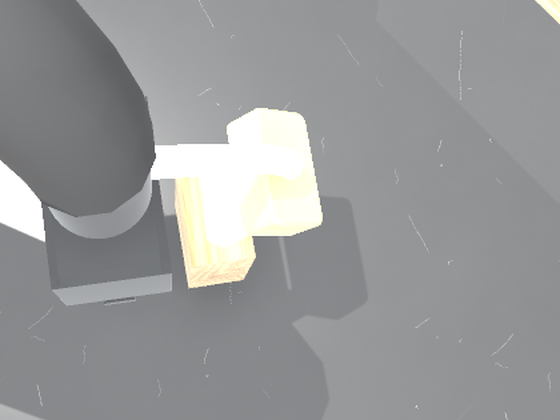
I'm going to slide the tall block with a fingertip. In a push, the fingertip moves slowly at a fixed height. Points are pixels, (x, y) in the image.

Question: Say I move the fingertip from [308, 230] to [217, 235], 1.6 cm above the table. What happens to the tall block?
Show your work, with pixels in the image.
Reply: In the image, it goes mostly left.
The center of mass is at [211, 228]. Projected to the push's height, it's at [210, 236].
The push's line passes through the center of mass.
Pushing left, through the center of mass, slides it with almost no turn.
Answer: It slides along with almost no turn.
